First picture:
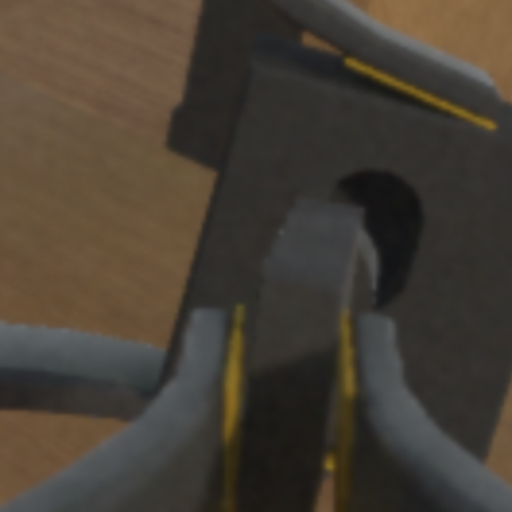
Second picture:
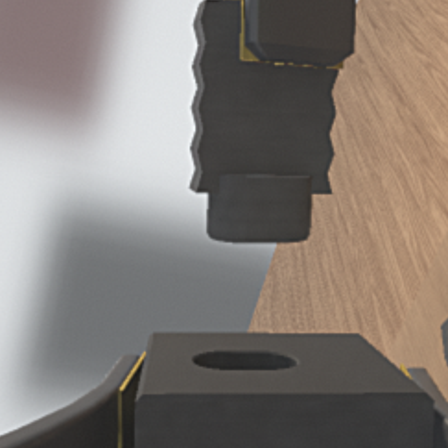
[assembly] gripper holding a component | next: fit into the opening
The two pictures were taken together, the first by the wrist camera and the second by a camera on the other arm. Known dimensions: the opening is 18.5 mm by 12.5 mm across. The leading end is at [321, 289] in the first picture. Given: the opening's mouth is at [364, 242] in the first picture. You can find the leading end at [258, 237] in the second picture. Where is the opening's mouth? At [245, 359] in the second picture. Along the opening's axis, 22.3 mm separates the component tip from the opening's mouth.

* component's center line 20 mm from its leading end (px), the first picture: [304, 343]
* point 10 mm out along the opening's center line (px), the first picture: [368, 264]
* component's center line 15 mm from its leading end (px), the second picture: [261, 147]
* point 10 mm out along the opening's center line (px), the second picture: [247, 303]
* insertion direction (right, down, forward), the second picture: [-0.03, 1.00, 0.04]
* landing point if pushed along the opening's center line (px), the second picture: [254, 368]
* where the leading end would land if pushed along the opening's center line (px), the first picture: [319, 237]
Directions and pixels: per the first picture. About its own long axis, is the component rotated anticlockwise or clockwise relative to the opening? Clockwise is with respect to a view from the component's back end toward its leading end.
anticlockwise
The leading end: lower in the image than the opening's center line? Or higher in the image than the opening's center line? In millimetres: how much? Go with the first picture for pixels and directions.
0.6 mm higher
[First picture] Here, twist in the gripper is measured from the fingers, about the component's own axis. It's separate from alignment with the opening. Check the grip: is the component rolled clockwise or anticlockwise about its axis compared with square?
clockwise
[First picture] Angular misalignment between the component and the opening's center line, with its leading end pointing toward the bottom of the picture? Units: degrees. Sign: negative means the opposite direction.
+2
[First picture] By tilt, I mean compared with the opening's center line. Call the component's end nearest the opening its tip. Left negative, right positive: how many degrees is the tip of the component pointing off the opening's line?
5°
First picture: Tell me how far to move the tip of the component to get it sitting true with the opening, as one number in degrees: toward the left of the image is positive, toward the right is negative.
5°
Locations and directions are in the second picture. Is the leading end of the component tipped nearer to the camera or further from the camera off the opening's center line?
further
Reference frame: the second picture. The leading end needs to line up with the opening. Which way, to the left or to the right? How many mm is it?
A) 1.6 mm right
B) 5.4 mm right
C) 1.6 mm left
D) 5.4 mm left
C
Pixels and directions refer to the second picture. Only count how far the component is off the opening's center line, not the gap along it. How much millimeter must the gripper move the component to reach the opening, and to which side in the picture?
1.6 mm to the left
